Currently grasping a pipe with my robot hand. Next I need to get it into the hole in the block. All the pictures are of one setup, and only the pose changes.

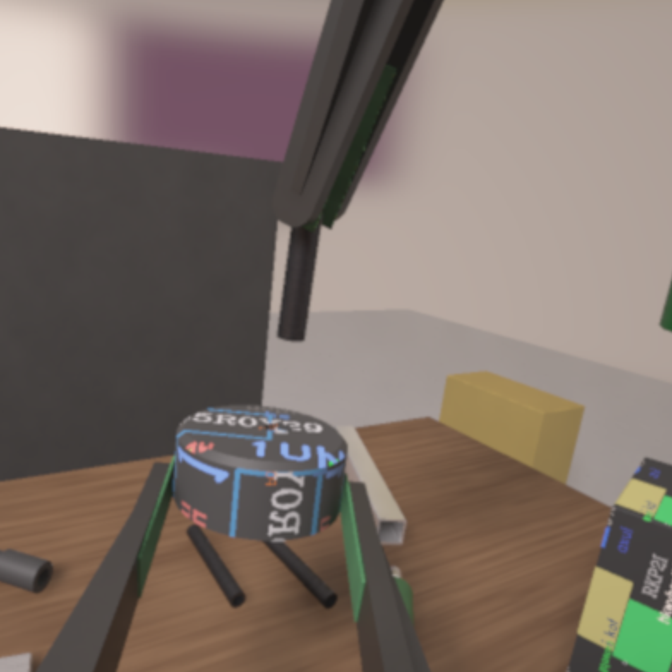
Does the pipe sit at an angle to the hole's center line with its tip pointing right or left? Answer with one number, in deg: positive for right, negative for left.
-2.1
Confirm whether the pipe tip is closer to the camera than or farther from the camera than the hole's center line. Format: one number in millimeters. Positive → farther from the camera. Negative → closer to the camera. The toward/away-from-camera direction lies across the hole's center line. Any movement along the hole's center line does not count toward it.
-1
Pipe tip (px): (290, 338)
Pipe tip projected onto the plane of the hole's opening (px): (281, 429)
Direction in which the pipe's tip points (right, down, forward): [-0.11, 0.96, 0.26]
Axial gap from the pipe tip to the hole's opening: 26 mm

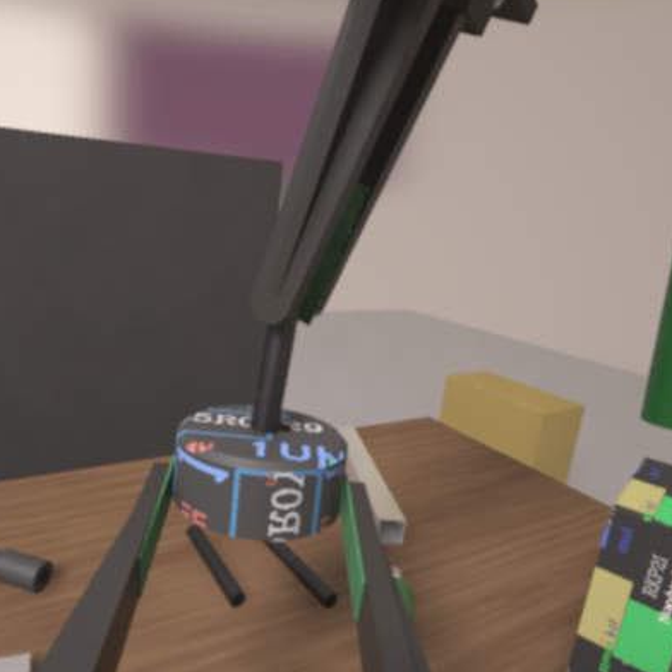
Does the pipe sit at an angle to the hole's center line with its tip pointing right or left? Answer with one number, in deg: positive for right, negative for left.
-4.8
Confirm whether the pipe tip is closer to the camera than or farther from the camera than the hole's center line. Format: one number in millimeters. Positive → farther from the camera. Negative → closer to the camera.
-5
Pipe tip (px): (263, 430)
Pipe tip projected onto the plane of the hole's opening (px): (263, 432)
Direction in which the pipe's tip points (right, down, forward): [-0.17, 0.98, 0.06]
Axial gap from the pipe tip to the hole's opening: 1 mm

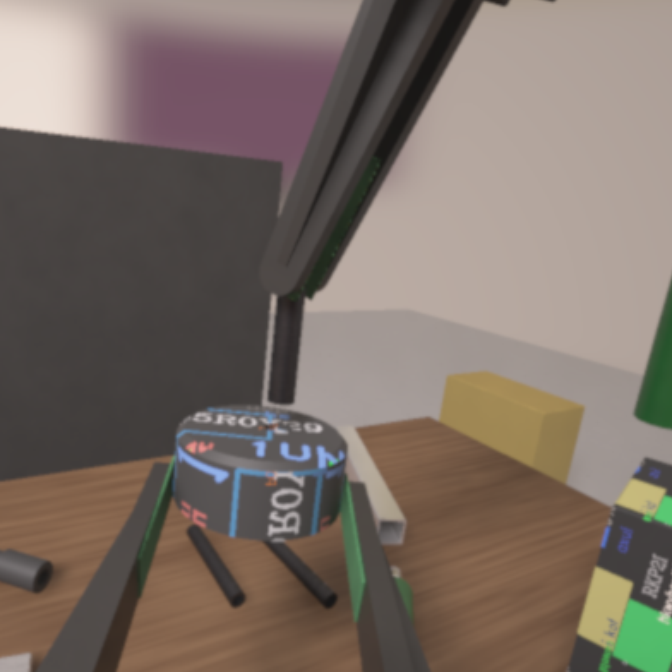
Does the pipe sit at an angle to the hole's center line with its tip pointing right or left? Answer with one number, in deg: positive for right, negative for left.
0.0
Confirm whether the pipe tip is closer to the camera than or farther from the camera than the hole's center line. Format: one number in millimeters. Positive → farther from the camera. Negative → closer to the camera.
0
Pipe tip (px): (280, 401)
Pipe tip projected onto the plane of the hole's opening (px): (278, 428)
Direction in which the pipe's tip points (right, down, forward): [-0.08, 0.98, 0.20]
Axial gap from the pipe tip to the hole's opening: 8 mm

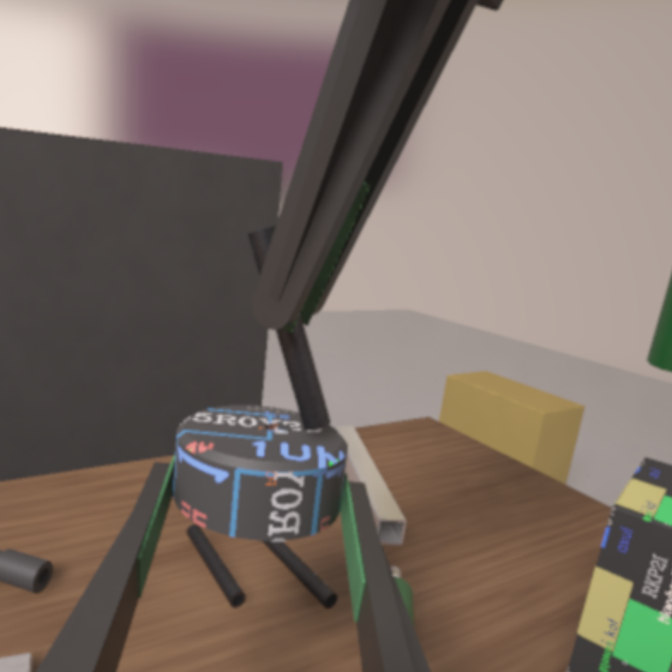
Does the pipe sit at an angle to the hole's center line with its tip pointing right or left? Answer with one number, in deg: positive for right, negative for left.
21.2
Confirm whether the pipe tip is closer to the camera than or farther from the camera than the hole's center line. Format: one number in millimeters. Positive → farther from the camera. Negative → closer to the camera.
-3
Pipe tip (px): (317, 424)
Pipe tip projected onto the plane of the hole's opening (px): (316, 436)
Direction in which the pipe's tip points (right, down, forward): [0.28, 0.95, 0.15]
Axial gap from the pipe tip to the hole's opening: 3 mm

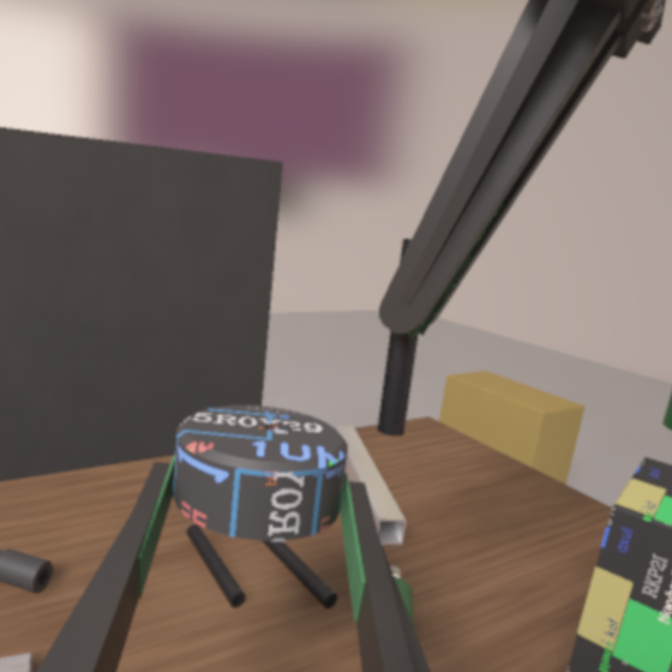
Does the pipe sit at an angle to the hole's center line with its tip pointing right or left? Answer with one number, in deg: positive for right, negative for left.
0.0
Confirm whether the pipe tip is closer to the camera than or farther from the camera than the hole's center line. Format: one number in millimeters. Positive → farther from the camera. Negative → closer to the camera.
10
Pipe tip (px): (390, 431)
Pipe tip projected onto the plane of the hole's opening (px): (390, 432)
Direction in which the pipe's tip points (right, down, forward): [-0.08, 0.98, 0.20]
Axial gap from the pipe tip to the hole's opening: 0 mm

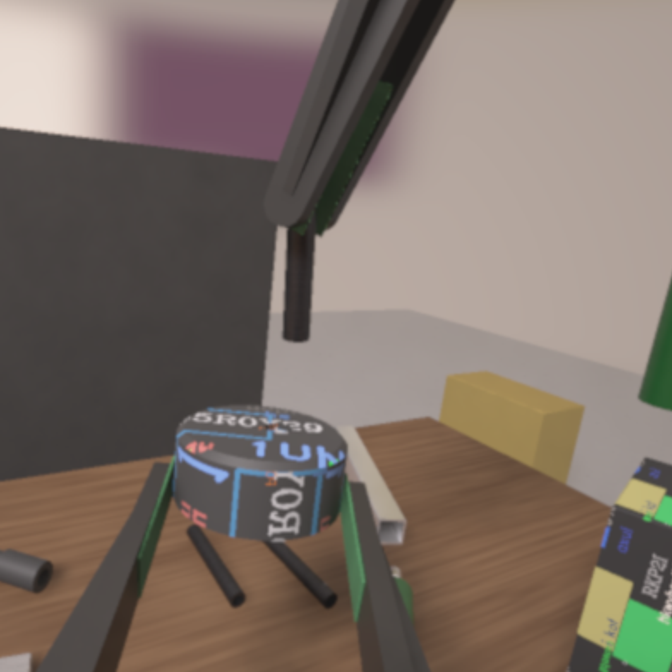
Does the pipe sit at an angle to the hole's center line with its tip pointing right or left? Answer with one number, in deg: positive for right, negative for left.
2.8
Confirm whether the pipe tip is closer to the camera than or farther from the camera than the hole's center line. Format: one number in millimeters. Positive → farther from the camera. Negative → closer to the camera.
5
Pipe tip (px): (295, 338)
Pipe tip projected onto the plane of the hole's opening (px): (287, 423)
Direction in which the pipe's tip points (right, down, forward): [-0.02, 0.95, 0.32]
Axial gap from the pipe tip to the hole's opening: 25 mm
